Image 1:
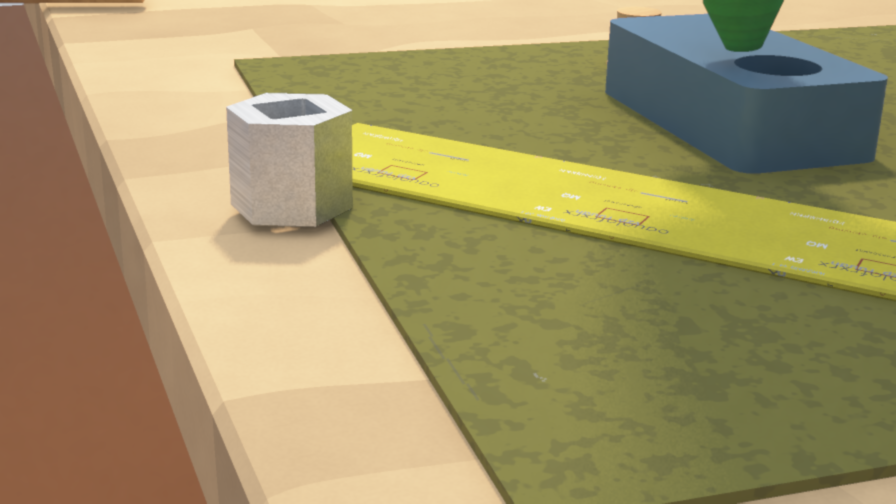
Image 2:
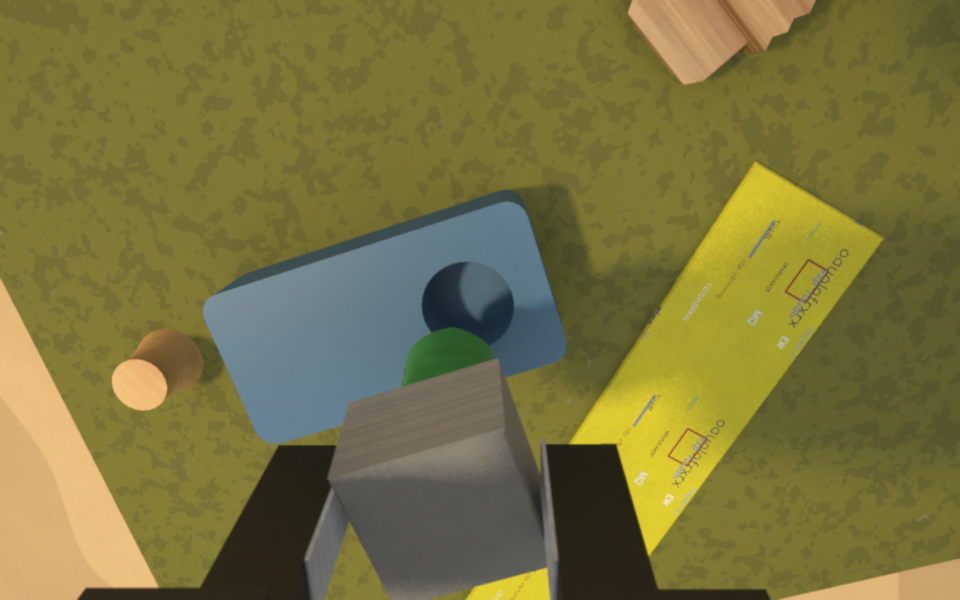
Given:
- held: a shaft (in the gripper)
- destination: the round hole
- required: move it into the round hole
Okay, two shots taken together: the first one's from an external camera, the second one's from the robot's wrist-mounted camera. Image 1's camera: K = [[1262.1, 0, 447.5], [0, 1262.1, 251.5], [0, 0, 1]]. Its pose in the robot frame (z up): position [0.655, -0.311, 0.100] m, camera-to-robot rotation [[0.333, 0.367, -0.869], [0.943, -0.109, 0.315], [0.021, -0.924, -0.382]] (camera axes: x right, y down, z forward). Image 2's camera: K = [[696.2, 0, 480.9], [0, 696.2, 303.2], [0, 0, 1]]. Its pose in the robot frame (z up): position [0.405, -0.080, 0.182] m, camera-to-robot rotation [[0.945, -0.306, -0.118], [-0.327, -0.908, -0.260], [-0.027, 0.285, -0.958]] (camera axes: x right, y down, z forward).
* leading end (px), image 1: (743, 46)
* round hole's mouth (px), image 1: (777, 65)
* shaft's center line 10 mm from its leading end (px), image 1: (743, 8)
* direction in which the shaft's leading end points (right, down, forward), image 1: [0.10, 0.90, 0.43]
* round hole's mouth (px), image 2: (467, 306)
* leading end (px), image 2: (451, 345)
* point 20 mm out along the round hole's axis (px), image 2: (463, 333)
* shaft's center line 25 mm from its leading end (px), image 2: (450, 400)
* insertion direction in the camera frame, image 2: [0.03, -0.28, 0.96]
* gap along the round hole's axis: 3.8 mm
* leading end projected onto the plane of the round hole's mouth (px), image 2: (453, 340)
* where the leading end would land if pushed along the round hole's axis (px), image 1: (741, 61)
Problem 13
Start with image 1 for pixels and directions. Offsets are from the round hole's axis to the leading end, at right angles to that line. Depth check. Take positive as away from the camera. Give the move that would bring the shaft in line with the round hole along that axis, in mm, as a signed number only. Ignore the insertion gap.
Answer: -1.4
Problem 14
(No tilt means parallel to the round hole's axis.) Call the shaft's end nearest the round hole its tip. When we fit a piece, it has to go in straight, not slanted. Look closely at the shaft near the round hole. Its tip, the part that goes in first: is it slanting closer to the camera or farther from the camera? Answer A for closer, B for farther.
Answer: B
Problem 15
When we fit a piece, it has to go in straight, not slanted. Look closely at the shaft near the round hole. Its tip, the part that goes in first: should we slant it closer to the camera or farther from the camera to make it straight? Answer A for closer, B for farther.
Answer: A
